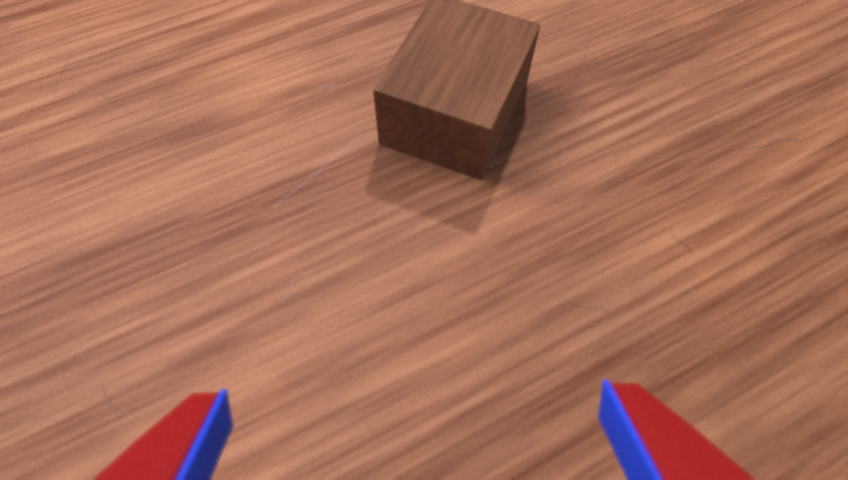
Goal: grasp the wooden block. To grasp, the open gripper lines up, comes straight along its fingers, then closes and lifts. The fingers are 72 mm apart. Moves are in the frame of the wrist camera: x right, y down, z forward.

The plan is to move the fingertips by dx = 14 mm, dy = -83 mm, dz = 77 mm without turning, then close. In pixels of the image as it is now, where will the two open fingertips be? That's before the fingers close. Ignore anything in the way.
(352, 88) and (569, 85)

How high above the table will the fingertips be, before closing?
11 mm

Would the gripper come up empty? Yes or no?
No

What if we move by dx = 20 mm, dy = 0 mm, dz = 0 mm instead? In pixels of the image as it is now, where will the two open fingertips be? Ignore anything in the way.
(333, 407) and (701, 398)

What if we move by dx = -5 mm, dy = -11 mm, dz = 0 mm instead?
(205, 351) and (574, 343)
